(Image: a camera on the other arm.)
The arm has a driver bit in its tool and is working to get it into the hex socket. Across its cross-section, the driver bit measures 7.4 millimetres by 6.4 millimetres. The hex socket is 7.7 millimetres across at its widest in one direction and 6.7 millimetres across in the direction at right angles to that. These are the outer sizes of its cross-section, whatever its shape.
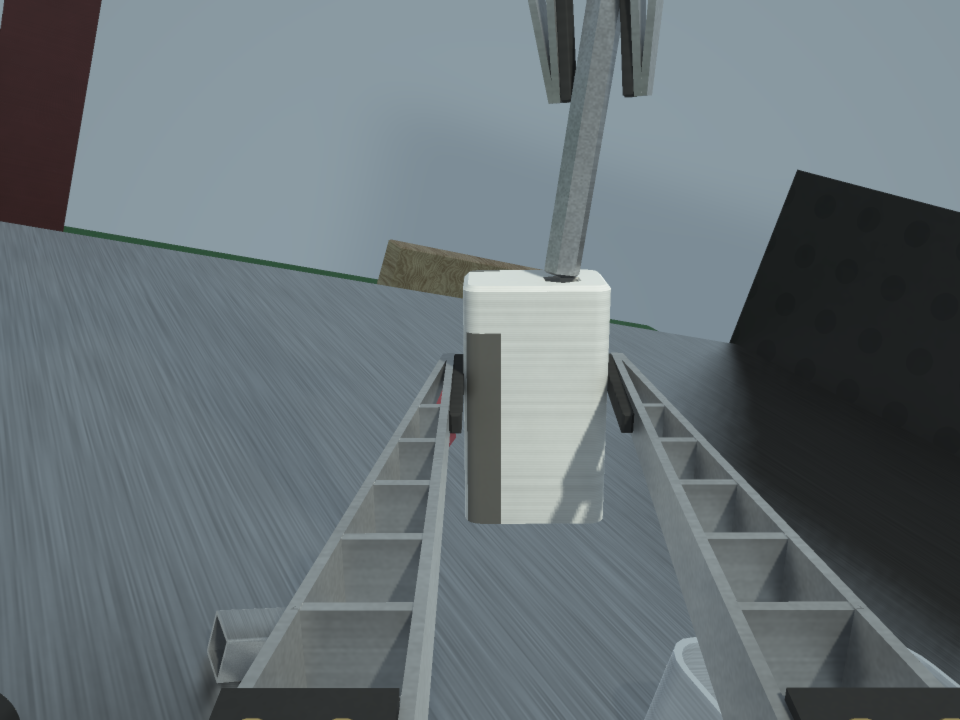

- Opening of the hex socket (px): (561, 279)
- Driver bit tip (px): (561, 274)
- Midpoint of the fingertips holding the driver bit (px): (599, 99)
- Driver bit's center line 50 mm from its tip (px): (603, 14)
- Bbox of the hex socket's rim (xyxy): [544, 276, 579, 282]
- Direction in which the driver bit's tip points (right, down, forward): [-0.14, 0.95, 0.27]
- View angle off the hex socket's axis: 80°
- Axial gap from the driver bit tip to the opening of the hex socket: 0.6 mm
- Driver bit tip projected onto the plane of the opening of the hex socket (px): (561, 277)
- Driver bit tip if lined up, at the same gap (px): (561, 276)
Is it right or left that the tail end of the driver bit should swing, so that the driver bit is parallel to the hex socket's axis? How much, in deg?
Left, 8°
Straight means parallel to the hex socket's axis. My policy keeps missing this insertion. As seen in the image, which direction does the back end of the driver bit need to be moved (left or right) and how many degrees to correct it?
Left, 8 degrees
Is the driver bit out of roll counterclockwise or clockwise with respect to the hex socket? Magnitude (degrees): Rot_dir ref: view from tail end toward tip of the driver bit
Clockwise, 22°
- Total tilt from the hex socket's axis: 8°
